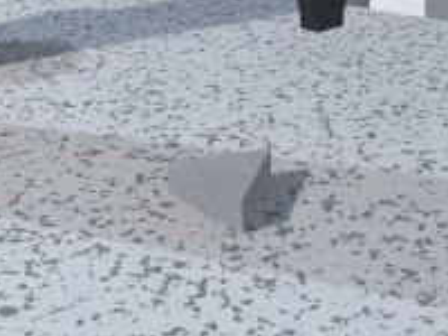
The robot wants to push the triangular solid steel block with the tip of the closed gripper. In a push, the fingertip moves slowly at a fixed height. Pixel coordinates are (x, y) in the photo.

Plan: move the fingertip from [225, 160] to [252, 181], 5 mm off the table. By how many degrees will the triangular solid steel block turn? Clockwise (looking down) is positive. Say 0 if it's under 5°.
25
